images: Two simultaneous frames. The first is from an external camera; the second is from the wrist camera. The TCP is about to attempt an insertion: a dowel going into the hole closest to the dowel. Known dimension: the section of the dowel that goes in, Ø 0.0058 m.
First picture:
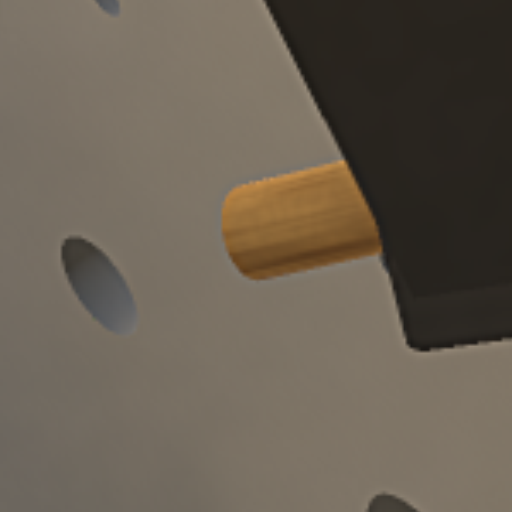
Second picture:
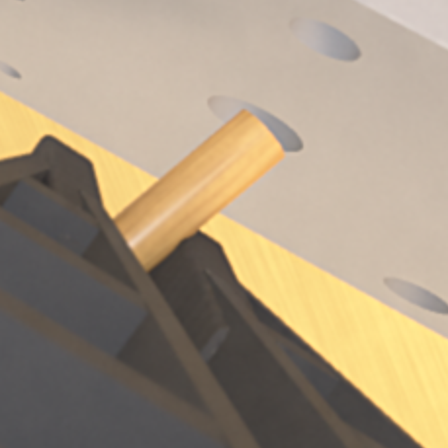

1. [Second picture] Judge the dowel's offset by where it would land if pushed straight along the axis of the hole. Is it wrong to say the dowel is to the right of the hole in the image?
Yes
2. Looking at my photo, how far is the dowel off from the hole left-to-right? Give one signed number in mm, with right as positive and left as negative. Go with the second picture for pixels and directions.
-0.8 mm
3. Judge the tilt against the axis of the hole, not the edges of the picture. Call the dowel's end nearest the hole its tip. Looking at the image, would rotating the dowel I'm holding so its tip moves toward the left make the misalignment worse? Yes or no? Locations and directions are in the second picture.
No
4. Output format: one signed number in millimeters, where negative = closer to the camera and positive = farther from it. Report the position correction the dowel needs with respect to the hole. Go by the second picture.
-2.4
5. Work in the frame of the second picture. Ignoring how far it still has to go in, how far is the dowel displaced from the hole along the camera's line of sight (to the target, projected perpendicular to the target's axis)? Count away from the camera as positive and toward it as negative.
+2.4 mm
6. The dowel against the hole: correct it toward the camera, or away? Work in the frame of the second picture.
toward the camera
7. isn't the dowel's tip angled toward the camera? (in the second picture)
yes
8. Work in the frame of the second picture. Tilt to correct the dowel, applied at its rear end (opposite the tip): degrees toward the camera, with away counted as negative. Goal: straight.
6°
